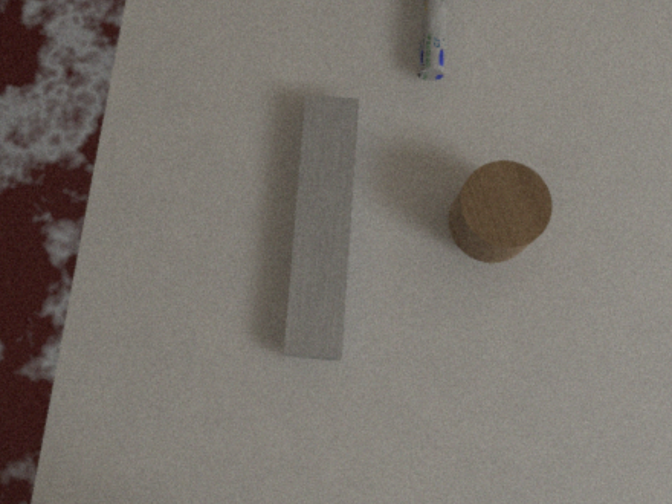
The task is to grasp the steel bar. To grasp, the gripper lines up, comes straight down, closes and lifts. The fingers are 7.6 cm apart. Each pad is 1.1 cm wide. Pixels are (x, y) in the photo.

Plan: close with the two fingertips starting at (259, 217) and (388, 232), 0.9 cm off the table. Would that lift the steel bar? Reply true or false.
true
